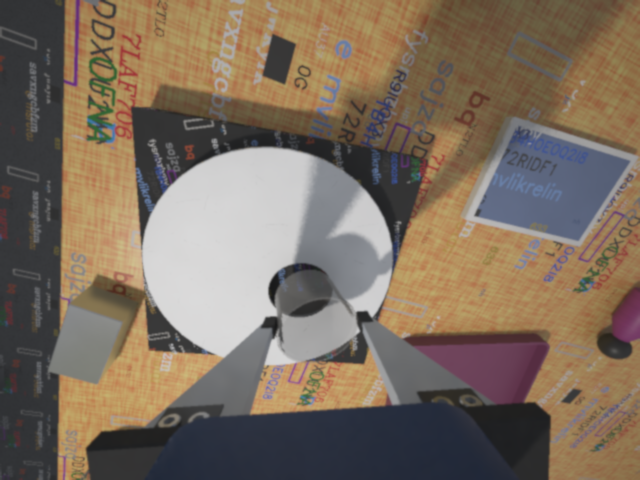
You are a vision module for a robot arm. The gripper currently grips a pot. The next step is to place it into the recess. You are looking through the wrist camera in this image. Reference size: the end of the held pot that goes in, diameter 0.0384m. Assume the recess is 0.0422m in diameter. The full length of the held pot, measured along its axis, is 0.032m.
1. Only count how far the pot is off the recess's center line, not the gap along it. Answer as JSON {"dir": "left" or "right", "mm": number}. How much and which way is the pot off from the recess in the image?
{"dir": "right", "mm": 3.1}
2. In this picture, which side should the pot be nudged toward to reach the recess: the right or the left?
It should be nudged toward the left.
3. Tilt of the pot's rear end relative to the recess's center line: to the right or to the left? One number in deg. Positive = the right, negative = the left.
+10.0
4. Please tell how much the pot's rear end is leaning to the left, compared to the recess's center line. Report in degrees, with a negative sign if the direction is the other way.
-10.0
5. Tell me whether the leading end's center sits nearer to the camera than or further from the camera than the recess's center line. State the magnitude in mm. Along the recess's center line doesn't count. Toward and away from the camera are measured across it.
0.6 mm nearer
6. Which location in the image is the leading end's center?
(305, 296)
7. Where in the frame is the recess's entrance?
(300, 291)
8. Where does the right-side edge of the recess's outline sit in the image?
(332, 289)
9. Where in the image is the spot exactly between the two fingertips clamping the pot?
(317, 319)
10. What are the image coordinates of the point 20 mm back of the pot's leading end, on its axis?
(313, 316)
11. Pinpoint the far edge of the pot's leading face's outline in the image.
(306, 319)
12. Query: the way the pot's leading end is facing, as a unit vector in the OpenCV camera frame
[-0.26, -0.42, 0.87]
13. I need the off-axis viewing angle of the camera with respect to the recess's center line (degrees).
33.9
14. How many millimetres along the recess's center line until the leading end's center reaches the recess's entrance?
6.4 mm
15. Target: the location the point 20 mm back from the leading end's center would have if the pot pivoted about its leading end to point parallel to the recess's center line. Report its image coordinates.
(307, 316)
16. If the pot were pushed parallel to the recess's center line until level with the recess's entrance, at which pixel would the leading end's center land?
(305, 290)
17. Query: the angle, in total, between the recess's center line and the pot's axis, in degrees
10.2
